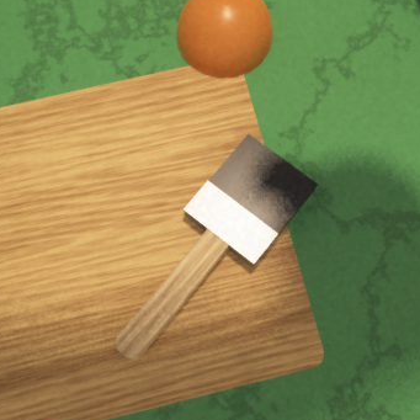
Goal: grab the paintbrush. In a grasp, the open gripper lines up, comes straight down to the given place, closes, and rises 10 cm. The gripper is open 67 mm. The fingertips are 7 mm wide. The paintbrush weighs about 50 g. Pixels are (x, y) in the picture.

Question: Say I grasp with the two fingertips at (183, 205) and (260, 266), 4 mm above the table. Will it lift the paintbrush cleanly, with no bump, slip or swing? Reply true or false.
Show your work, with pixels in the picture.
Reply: Way in: clear.
The fingers overlap it by 9 mm from their tips.
Width at the pads: 59 mm
Once gripped, the pads press on it head-on.
Weight: about 50 g
Center of mass: (224, 231), 3 mm horizontally from the middle of where it's gripped
The pads can hold that.
Answer: true
